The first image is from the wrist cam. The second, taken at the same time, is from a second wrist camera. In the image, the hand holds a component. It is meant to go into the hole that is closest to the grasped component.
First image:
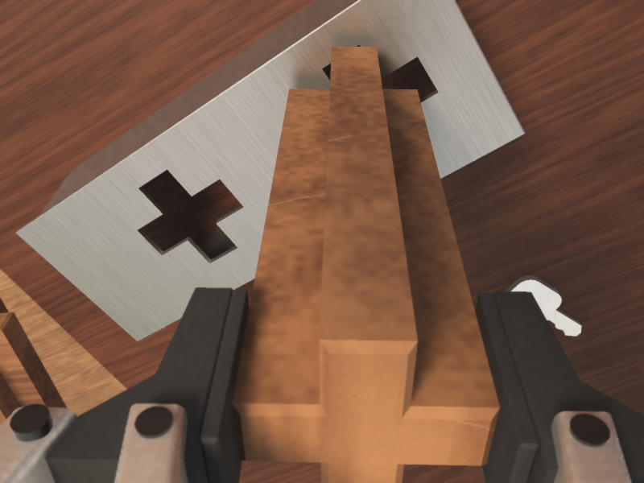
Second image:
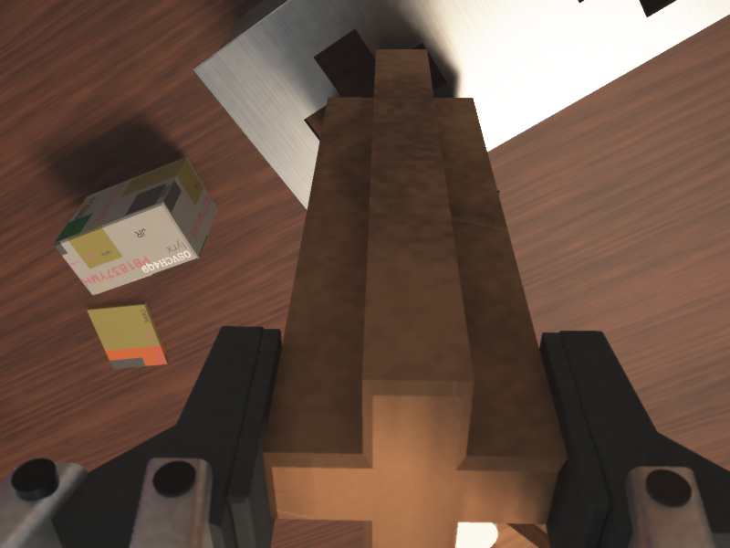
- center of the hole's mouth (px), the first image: (373, 107)
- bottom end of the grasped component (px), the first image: (352, 107)
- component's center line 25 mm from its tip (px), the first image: (353, 145)
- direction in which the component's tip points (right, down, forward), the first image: [0.03, -0.58, 0.82]
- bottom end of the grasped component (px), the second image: (399, 119)
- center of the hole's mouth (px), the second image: (374, 102)
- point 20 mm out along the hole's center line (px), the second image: (373, 133)
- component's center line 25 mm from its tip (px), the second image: (401, 161)
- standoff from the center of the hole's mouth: 6 mm
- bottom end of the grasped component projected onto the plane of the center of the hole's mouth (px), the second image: (399, 110)
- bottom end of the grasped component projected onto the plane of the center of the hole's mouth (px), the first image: (352, 100)
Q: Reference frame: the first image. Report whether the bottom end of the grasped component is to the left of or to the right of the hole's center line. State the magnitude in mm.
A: 6 mm left
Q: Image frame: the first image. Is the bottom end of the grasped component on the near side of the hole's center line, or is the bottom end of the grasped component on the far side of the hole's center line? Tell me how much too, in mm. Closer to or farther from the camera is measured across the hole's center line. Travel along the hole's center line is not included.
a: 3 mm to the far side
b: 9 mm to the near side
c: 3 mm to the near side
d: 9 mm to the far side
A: c
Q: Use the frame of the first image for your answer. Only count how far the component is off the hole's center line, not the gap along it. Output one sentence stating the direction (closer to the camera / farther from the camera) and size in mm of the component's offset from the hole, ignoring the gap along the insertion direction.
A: The component is 3 mm closer to the camera.
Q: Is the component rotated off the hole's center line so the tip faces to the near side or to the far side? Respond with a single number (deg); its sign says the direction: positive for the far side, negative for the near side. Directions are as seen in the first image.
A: 0
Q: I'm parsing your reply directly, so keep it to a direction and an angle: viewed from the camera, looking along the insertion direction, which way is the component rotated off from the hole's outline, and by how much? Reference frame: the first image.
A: clockwise 34°
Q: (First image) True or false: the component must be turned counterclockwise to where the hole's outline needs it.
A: True
